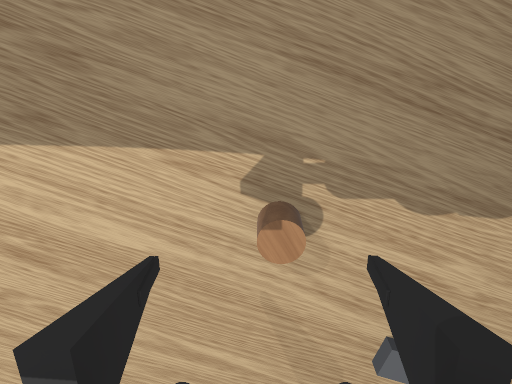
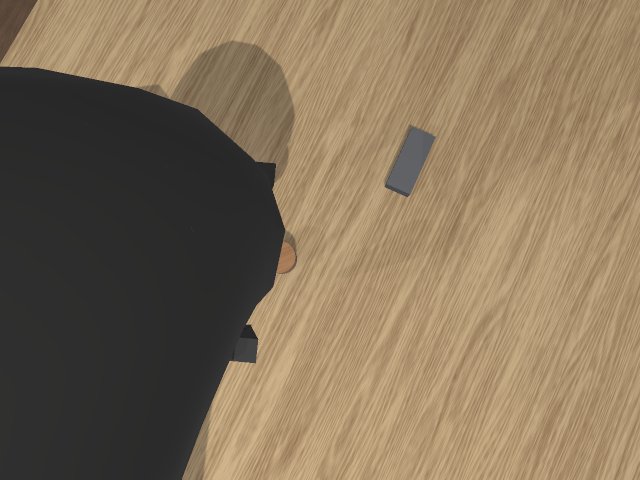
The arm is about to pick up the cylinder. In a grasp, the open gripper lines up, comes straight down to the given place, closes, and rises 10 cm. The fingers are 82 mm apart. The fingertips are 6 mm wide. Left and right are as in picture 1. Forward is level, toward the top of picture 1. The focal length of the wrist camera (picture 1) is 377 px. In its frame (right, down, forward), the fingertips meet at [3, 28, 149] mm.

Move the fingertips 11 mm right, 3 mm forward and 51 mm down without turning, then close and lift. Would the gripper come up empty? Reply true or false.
true
